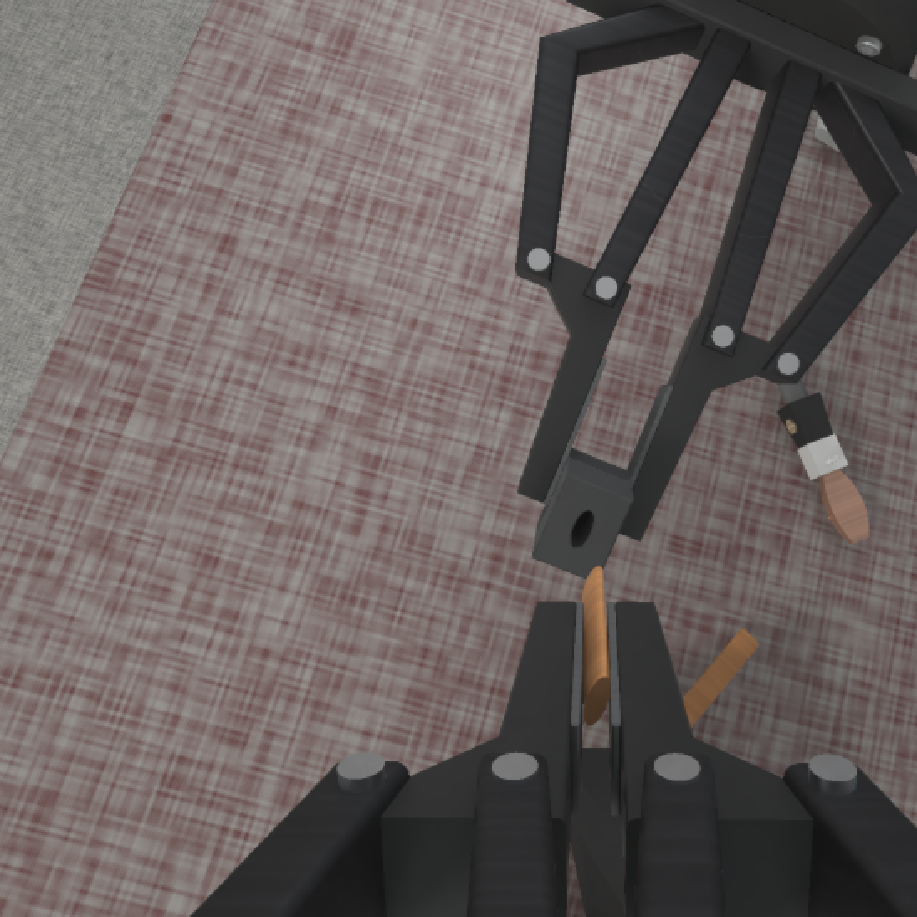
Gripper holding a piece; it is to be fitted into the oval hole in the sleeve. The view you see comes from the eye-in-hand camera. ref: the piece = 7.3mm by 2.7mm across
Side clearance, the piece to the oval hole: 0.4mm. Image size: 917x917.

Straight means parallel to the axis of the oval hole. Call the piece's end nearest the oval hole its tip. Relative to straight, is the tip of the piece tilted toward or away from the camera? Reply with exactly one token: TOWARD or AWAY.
TOWARD
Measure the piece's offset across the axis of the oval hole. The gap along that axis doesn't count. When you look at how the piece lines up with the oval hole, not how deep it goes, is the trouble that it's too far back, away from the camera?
Yes
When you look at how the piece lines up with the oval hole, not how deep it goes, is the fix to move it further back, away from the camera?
No
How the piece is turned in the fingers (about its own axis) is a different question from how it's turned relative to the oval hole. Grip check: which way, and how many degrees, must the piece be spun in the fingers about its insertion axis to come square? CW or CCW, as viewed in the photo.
CCW 19°
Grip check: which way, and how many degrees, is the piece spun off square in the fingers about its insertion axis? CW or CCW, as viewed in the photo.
CW 19°
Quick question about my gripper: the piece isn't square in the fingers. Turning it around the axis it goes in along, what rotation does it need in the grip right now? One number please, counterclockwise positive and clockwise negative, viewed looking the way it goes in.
19°
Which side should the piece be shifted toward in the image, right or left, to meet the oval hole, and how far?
Left, 2 mm
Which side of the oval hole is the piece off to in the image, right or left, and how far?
Right, 2 mm
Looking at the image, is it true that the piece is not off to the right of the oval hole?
No
